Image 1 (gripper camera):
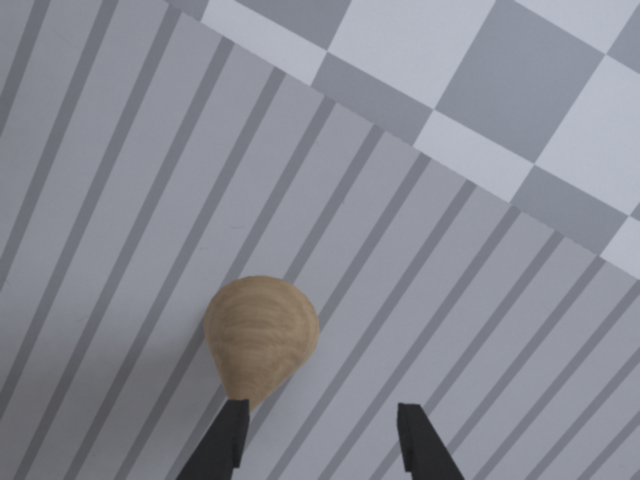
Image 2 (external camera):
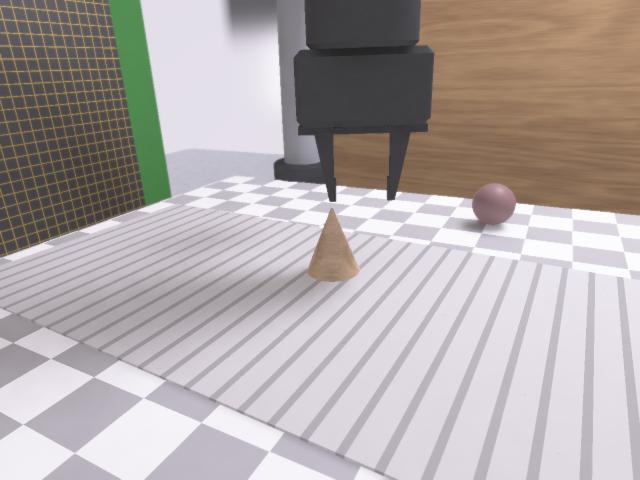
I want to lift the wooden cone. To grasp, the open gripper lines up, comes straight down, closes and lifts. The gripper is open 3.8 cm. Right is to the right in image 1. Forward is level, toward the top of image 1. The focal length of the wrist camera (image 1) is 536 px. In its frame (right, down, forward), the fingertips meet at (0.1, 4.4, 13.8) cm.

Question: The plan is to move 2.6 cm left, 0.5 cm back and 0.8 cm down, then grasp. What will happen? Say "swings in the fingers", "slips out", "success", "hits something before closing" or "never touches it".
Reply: success

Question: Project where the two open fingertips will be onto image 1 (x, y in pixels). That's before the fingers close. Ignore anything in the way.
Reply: (162, 406) and (299, 409)

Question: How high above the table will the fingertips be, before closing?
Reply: 4.7 cm

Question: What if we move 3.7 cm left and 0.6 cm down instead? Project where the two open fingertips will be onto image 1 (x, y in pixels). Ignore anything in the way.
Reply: (116, 395) and (256, 398)
